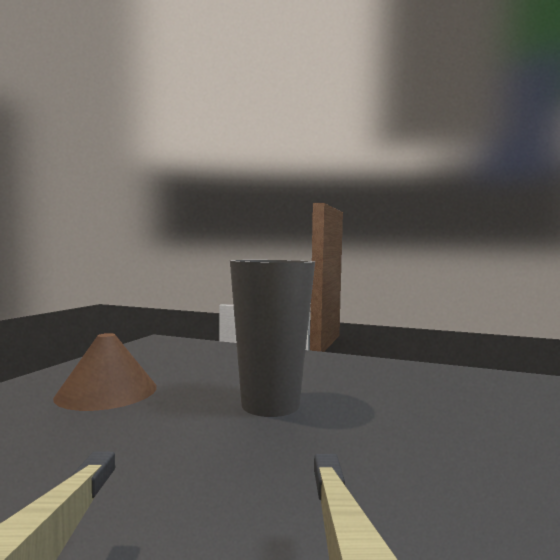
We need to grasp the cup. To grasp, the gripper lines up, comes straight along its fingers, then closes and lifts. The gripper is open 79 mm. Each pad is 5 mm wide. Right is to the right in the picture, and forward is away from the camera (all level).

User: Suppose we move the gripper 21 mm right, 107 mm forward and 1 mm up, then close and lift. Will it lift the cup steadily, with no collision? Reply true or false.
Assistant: false

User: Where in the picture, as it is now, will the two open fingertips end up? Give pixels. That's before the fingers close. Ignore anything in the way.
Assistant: [213, 373] and [331, 375]

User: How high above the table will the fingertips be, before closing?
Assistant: 33 mm
